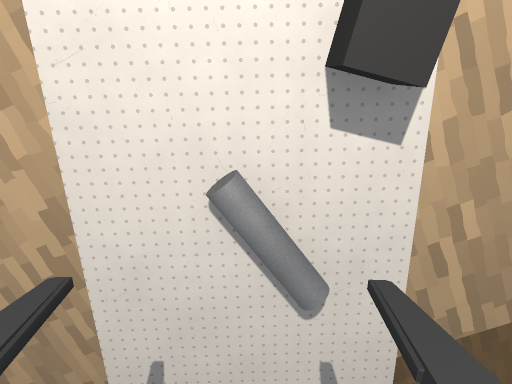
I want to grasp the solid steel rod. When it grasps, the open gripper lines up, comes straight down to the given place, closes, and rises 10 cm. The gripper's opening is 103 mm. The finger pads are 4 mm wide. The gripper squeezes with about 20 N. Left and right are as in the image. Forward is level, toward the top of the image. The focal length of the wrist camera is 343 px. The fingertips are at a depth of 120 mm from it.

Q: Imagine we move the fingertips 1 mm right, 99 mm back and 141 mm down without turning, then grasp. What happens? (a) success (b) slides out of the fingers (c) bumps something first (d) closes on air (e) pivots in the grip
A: c

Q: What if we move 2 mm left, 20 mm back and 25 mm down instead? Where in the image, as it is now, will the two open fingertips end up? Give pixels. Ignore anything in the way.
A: (106, 286) and (340, 288)

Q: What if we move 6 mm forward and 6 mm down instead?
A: (78, 258) and (363, 260)

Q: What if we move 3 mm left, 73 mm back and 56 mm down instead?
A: (139, 333) and (318, 334)
